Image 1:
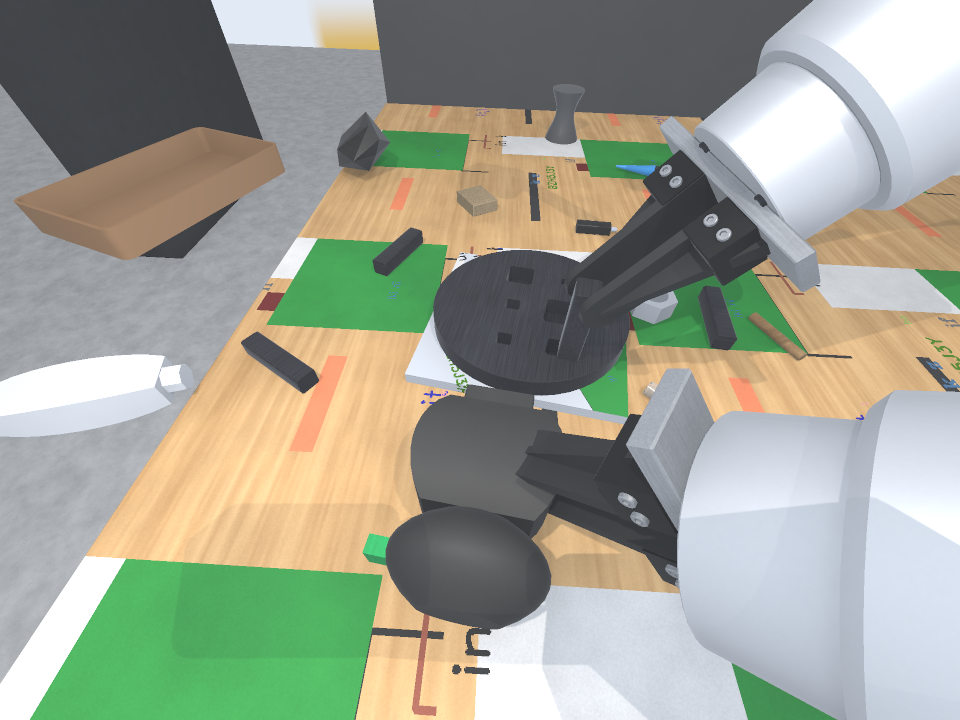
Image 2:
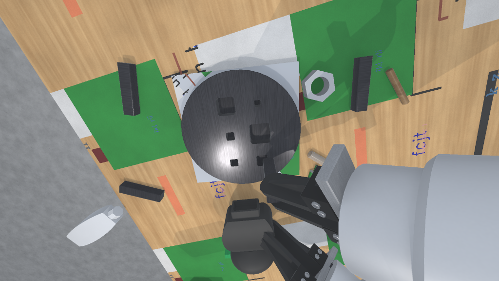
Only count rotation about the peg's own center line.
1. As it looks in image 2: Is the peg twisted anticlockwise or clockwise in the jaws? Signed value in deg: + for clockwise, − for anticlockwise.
27
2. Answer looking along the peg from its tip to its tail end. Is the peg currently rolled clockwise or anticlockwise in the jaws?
anticlockwise
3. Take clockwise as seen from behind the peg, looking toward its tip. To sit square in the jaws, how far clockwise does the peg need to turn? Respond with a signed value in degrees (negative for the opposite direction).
-27
